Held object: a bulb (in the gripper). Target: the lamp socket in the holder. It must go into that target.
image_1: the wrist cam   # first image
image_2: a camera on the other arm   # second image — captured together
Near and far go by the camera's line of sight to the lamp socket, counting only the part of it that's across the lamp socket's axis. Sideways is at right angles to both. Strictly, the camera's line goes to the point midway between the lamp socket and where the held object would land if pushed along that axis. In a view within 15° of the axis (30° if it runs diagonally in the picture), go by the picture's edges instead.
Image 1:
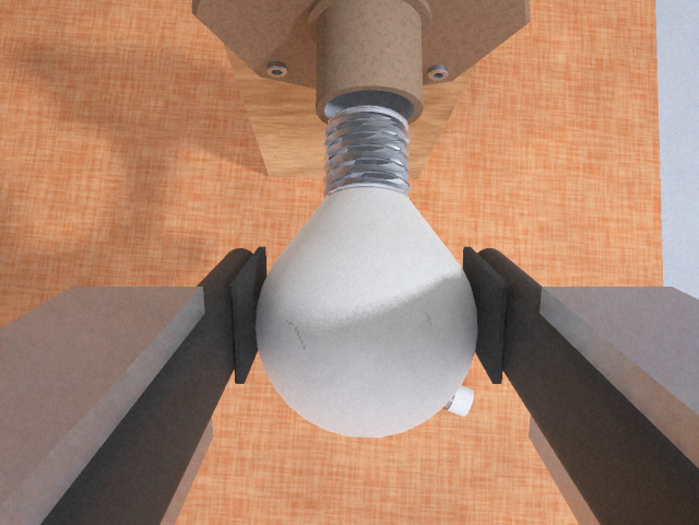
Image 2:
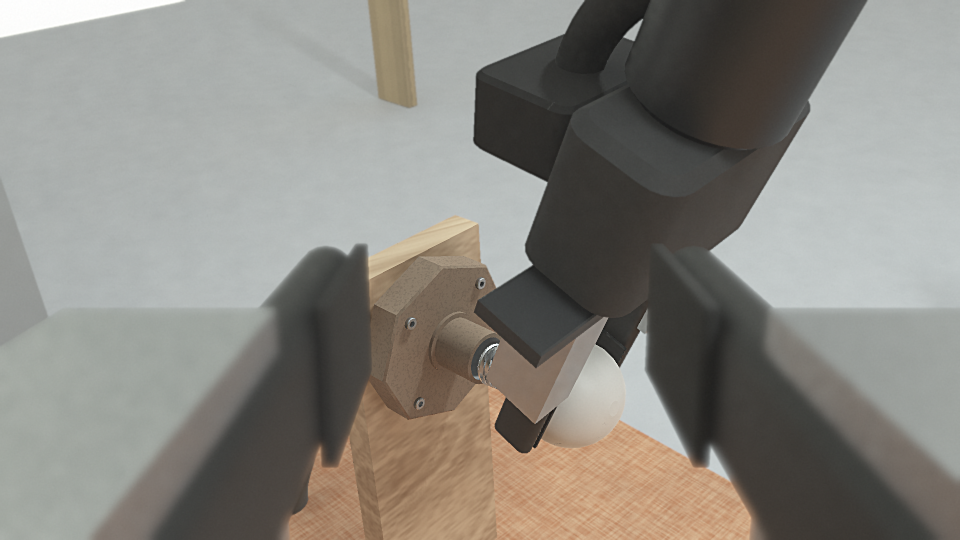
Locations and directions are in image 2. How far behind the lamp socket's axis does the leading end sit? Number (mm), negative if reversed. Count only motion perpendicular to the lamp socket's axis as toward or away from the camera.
0.5

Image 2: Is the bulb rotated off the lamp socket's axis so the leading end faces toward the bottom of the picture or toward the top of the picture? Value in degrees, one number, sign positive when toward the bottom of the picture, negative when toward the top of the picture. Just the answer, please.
5

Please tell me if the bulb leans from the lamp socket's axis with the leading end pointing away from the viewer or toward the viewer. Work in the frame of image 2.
Away
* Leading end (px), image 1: (367, 127)
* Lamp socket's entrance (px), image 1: (369, 111)
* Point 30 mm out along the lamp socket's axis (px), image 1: (369, 261)
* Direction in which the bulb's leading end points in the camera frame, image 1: [0.02, -0.96, 0.29]
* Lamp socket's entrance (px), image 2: (486, 358)
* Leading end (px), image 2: (491, 364)
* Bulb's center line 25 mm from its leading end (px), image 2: (540, 381)
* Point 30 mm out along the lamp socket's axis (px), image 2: (546, 388)
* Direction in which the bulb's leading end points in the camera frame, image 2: [-0.70, -0.18, 0.68]
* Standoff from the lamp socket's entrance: 2.8 mm
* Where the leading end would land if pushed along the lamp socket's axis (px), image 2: (486, 361)
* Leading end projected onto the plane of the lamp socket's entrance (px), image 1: (367, 113)

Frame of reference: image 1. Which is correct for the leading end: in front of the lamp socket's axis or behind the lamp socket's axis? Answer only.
Behind

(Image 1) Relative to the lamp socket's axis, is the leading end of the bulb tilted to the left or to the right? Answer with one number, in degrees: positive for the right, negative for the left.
0

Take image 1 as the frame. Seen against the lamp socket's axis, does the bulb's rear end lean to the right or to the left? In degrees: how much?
0°
